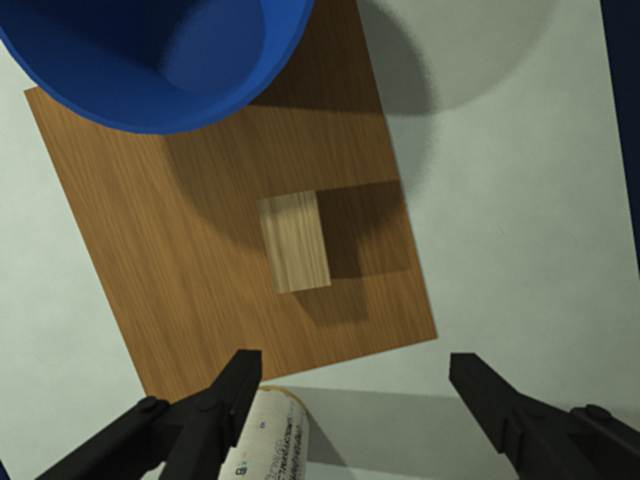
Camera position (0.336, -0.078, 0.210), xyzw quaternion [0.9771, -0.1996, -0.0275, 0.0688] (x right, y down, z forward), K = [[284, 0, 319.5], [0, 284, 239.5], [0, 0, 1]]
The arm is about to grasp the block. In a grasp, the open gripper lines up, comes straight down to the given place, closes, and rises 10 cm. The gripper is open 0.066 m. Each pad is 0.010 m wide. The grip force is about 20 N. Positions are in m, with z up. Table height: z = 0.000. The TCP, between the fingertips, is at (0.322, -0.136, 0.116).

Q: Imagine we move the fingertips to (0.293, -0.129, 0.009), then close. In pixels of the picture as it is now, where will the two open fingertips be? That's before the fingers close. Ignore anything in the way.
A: (255, 285) and (345, 286)

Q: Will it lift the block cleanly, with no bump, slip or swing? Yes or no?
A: No

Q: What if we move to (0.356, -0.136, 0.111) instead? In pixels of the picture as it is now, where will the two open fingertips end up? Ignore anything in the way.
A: (348, 322) and (532, 324)

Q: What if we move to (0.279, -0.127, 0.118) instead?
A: (142, 389) and (325, 392)

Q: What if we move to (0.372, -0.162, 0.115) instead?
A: (417, 375) and (605, 378)

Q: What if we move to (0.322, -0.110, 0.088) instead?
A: (252, 276) and (401, 277)
